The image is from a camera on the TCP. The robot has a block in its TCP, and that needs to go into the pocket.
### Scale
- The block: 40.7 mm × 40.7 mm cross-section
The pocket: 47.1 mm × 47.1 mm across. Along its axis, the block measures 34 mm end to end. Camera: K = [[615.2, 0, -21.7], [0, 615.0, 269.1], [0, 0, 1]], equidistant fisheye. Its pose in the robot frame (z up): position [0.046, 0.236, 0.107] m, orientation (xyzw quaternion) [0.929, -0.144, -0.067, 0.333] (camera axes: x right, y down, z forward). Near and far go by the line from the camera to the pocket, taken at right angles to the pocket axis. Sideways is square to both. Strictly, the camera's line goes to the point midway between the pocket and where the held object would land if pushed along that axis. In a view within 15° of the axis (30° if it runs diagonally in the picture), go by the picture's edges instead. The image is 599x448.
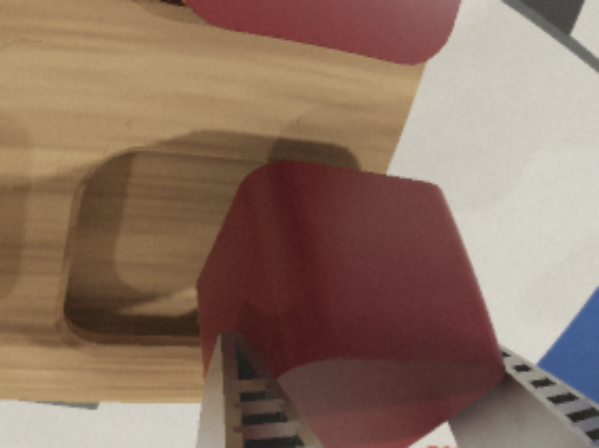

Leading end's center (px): [318, 246]
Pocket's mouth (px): [192, 269]
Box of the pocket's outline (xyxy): [57, 151, 337, 354]
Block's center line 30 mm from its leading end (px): [349, 399]
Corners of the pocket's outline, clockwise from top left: [90, 151], [337, 175], [260, 354], [57, 349]
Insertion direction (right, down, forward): [0.03, -0.64, 0.77]
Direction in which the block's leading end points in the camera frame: [0.11, -0.82, 0.57]
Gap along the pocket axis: 6.9 mm
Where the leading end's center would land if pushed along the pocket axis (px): [304, 224]
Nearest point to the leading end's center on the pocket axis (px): [200, 293]
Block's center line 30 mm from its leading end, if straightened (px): [386, 370]

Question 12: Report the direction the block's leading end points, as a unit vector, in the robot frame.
[0.16, 0.23, -0.96]

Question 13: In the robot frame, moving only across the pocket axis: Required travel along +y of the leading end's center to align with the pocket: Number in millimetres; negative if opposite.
-4.4

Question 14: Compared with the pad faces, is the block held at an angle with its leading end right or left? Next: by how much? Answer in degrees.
Right, 6.4°

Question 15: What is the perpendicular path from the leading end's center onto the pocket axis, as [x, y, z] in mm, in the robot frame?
[-23.4, -4.4, 0.0]

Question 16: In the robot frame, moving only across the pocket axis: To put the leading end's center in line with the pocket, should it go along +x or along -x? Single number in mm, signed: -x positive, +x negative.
23.4

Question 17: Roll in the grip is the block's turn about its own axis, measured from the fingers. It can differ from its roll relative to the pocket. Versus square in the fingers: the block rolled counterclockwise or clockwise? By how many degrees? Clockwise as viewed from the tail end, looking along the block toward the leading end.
Counterclockwise, 1.2°

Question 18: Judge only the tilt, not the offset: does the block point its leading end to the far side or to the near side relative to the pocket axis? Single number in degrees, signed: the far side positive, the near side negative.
-9.8

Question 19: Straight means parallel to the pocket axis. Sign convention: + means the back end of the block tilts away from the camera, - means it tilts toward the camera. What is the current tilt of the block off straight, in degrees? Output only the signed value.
+9.8

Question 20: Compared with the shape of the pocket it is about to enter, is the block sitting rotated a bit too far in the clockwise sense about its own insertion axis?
No

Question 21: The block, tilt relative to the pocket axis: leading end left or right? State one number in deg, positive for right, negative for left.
13.0
